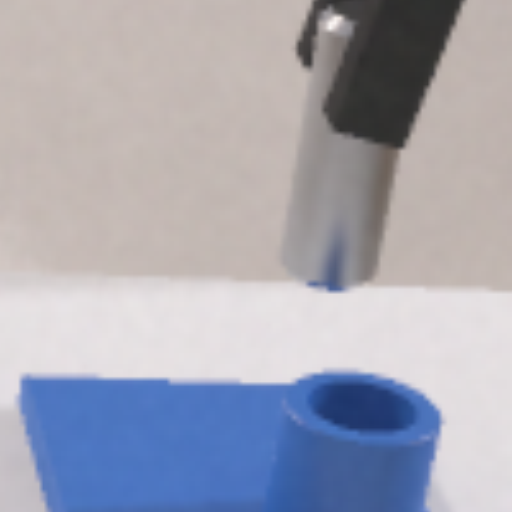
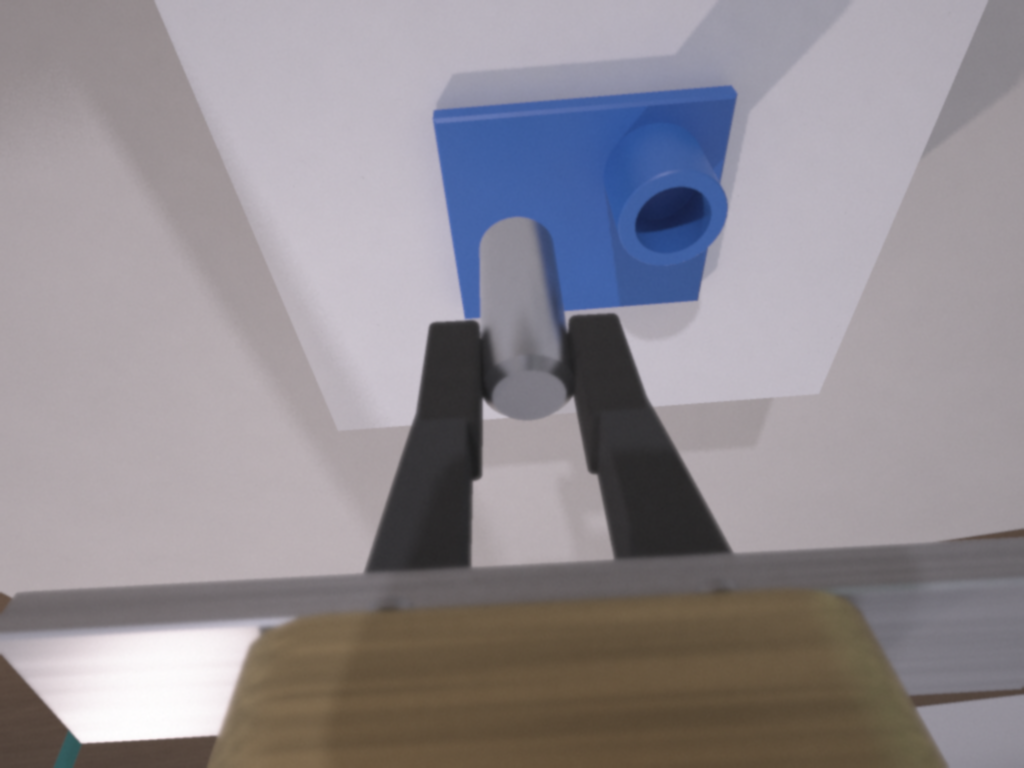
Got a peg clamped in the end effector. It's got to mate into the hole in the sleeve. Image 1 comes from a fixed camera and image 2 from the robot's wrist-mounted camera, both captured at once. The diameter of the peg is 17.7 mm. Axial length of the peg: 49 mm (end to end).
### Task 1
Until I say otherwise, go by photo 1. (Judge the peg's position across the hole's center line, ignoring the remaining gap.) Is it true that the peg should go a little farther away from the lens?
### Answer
No
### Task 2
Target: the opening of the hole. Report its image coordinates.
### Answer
[362, 406]
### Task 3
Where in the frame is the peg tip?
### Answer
[325, 274]
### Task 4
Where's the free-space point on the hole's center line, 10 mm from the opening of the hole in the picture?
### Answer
[372, 353]
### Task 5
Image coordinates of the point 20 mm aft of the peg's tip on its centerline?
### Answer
[344, 170]
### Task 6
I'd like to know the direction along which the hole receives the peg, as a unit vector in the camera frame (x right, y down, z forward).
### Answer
[-0.08, 0.85, 0.53]
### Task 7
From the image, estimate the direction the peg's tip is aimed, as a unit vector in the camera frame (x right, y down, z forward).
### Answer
[-0.08, 0.85, 0.53]
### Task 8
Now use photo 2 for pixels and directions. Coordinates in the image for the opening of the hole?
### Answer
[672, 221]
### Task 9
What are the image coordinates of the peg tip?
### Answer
[516, 245]
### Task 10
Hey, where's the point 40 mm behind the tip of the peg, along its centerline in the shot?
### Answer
[526, 362]
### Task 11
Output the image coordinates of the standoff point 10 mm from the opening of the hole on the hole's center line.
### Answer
[682, 244]
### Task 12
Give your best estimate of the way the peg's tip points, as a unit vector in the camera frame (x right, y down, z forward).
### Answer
[-0.05, -0.72, 0.69]
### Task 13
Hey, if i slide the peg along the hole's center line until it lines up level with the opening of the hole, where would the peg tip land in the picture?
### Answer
[515, 230]
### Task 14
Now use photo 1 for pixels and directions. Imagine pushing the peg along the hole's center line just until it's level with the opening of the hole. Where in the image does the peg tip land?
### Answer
[320, 305]
